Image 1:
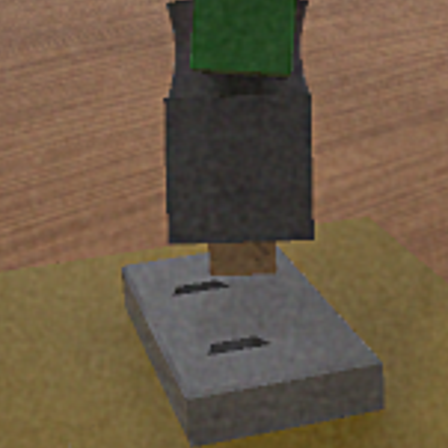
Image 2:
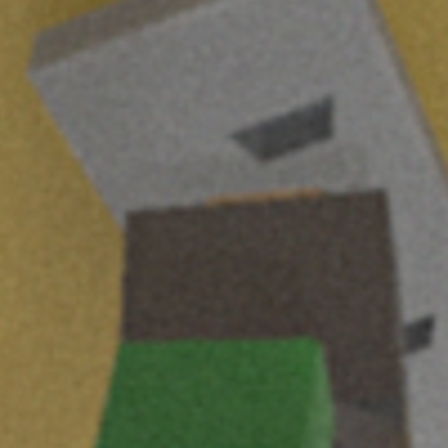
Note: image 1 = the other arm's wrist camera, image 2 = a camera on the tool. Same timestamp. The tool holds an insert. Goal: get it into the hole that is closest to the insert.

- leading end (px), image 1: (243, 274)
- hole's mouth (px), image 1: (236, 345)
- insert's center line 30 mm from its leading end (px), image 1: (238, 85)
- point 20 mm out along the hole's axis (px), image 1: (228, 229)
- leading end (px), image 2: (268, 206)
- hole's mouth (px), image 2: (288, 133)
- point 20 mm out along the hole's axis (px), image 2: (288, 247)
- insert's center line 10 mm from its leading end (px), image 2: (269, 290)
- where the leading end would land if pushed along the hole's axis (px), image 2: (269, 139)
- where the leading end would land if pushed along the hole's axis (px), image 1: (248, 343)
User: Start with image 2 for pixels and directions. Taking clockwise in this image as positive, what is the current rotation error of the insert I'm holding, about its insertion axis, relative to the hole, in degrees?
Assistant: +16°
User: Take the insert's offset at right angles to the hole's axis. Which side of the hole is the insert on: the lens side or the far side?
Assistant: the far side
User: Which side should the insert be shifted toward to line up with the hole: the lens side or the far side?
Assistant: the lens side
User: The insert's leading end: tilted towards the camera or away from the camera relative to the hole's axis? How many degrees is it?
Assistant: towards, 15 degrees
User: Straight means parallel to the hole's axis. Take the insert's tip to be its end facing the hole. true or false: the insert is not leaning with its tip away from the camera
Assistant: true
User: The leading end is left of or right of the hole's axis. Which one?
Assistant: left
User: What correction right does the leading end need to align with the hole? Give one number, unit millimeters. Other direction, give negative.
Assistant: +2
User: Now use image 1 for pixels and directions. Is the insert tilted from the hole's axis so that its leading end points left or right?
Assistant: left
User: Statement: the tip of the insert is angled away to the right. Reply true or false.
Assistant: false
